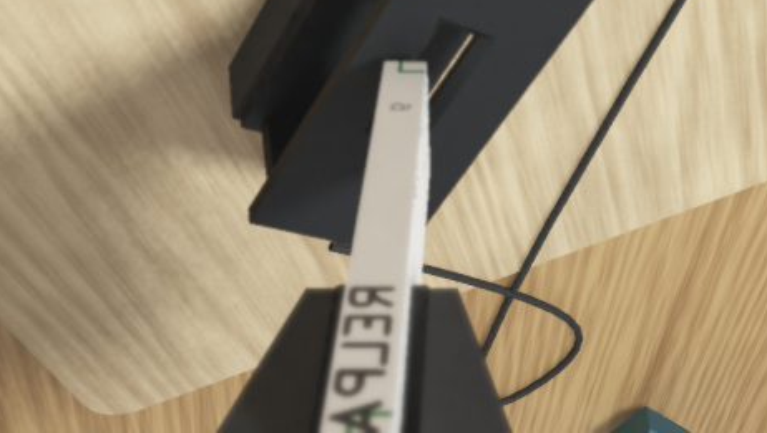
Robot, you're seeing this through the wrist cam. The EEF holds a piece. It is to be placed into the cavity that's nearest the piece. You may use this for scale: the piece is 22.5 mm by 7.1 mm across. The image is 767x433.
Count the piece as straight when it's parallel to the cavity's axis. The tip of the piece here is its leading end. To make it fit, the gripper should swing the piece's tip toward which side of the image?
Left

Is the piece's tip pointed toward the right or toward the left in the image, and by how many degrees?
Toward the right, 12°

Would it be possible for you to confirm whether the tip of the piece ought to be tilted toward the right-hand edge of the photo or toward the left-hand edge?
It ought to be tilted toward the left-hand edge.

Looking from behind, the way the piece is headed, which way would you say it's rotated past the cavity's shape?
Counterclockwise.

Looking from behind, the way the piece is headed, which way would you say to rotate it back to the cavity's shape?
Clockwise.

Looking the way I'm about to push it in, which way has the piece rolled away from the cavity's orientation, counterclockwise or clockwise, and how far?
Counterclockwise, 31°.

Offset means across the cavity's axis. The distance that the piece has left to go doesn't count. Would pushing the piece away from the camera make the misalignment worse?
Yes

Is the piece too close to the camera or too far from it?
Too far

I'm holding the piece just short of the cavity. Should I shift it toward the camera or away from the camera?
I should shift it toward the camera.

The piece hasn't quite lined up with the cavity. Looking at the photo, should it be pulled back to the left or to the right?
It should be pulled back to the right.

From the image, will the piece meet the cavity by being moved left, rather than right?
No

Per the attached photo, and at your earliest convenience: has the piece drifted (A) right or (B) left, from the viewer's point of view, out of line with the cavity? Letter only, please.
B

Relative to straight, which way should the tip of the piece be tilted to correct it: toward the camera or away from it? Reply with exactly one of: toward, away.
toward
